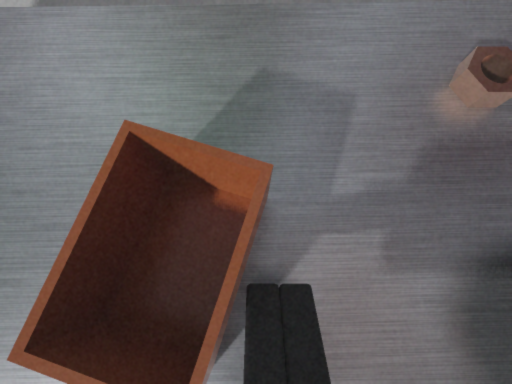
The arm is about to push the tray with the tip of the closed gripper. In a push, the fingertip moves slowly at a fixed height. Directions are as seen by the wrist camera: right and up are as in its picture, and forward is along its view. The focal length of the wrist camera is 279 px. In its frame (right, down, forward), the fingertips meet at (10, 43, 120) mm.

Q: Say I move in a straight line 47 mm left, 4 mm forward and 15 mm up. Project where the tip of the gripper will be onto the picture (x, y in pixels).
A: (172, 254)

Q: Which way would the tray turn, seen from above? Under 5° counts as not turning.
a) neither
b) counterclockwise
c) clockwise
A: a

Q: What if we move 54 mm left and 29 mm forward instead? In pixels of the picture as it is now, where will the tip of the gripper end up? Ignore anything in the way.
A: (172, 272)
